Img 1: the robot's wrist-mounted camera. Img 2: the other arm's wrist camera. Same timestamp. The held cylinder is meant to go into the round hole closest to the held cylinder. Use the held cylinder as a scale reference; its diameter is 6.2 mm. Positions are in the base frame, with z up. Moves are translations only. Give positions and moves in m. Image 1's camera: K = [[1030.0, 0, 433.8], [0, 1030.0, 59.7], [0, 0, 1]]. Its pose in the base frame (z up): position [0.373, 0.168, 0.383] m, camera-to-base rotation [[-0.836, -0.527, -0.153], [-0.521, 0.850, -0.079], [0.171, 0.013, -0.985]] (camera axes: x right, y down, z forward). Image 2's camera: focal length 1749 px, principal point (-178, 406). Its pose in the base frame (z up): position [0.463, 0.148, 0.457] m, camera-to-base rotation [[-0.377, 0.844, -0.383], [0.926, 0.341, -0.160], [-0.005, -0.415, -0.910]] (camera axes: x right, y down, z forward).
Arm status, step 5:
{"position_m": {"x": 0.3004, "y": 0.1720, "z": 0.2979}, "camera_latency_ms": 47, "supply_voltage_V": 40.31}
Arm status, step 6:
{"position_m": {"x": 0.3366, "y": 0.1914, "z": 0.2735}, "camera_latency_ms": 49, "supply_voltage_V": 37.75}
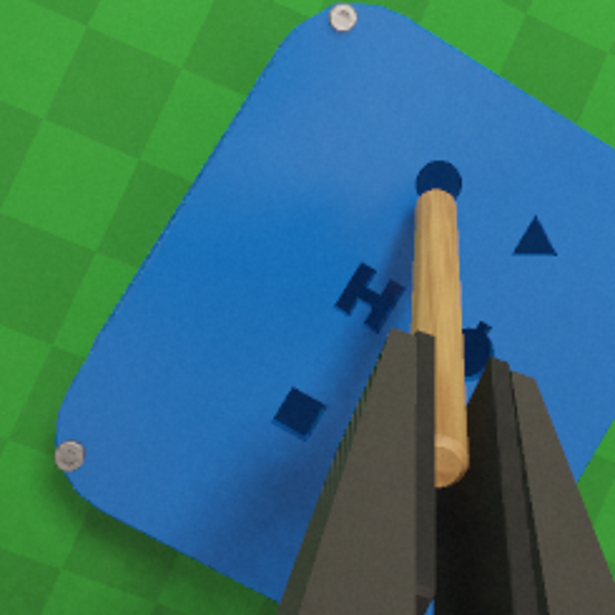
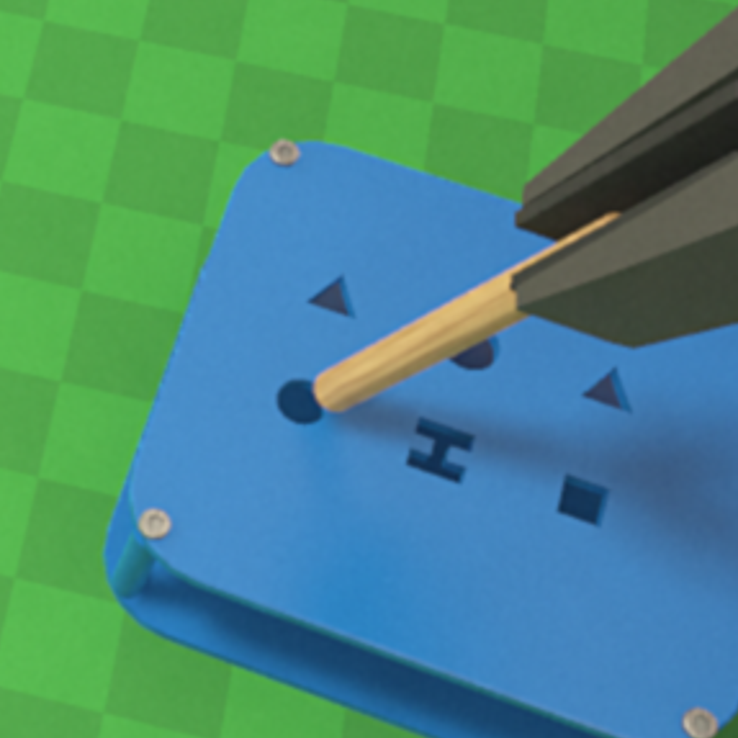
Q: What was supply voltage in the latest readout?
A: 37.75 V
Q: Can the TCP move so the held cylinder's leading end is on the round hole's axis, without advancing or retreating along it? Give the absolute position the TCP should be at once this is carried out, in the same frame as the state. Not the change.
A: {"x": 0.3370, "y": 0.1884, "z": 0.2735}
